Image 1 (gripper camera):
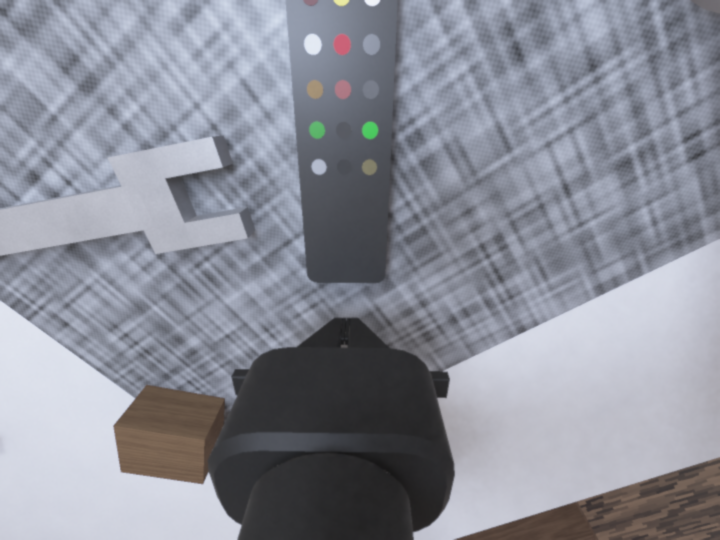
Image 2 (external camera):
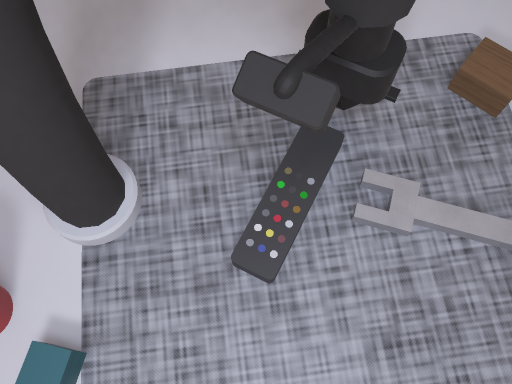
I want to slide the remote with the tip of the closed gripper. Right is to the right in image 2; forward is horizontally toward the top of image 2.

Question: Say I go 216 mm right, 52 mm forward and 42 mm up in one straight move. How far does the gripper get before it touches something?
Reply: About 118 mm
